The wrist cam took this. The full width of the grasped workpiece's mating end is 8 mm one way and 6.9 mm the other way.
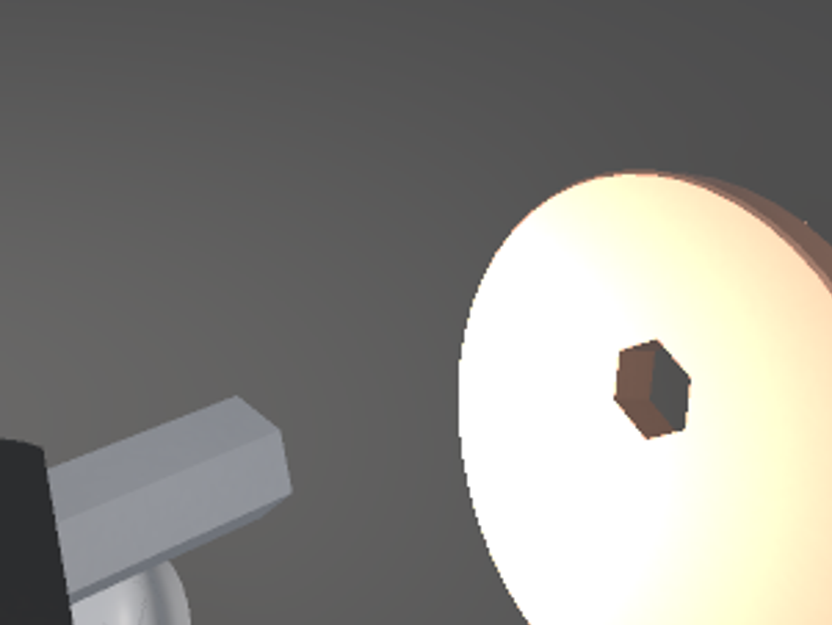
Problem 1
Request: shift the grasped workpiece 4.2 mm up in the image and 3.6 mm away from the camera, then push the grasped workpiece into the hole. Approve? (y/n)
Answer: No. Swing the grasped workpiece's back end 15° up in the image and 6° away from the camera, pivoting on its tip. Roll it 14° clockwise, as seen from its back end. Then make that move, and push it straight in.
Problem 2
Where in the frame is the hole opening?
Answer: [651, 389]
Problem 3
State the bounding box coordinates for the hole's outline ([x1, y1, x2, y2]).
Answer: [614, 339, 690, 438]
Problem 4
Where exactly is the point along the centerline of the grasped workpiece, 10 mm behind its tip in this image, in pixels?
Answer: [147, 499]
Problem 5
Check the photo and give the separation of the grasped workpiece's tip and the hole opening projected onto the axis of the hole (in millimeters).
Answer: 44.6 mm
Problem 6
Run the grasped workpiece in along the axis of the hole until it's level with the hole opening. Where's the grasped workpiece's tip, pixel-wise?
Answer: [697, 444]
